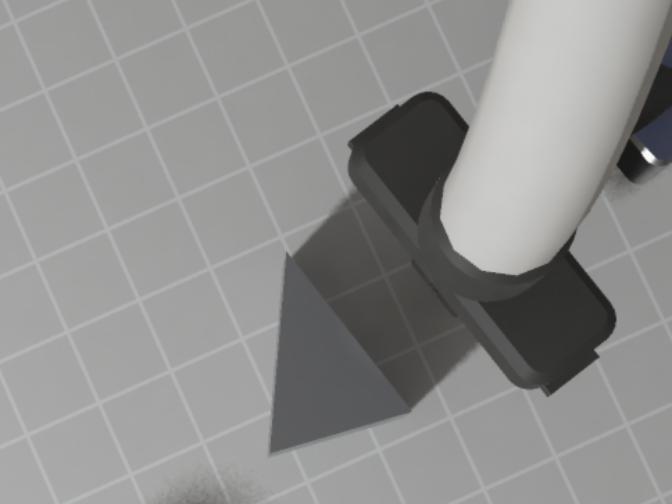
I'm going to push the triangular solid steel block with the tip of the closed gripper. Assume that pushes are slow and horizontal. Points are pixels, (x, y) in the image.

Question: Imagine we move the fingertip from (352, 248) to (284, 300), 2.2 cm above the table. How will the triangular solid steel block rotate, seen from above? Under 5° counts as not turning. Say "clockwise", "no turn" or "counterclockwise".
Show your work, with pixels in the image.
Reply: In the image, it goes mostly left.
The center of mass is at (319, 376).
The push's line passes above the center of mass.
Pushing left, above the center of mass, turns it counterclockwise.
Answer: counterclockwise
